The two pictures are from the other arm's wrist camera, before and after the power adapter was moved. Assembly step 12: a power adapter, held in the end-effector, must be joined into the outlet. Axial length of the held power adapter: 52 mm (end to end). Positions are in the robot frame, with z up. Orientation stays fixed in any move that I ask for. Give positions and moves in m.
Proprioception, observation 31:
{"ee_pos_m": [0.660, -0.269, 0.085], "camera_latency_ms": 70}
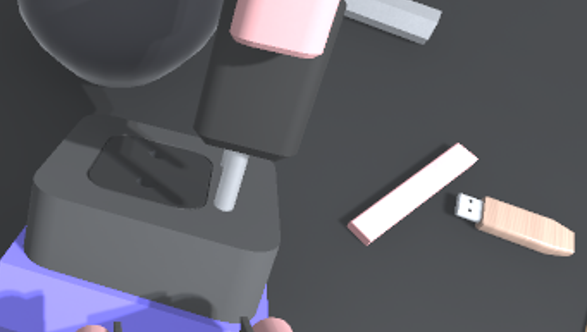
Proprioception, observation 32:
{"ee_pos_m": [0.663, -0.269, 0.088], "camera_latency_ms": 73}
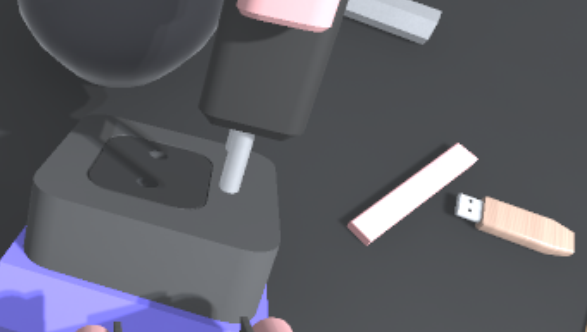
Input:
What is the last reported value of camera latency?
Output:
73 ms

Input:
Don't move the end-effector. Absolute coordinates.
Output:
[0.663, -0.269, 0.088]
